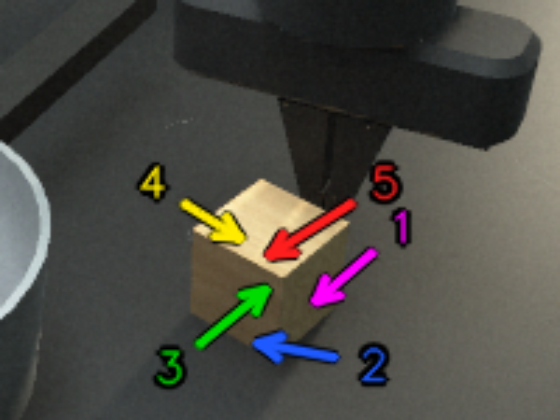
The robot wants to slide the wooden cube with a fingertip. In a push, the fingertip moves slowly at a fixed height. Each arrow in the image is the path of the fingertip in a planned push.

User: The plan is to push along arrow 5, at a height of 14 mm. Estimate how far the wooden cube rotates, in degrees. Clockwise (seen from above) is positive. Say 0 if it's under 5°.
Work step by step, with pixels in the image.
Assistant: The push goes from (351, 203) to (270, 254).
In the image, it goes mostly left.
The center of mass is at (267, 268). Projected to the push's height, it's at (266, 281).
The push's line passes above the center of mass.
Pushing left, above the center of mass, turns it counterclockwise.
Answer: -17
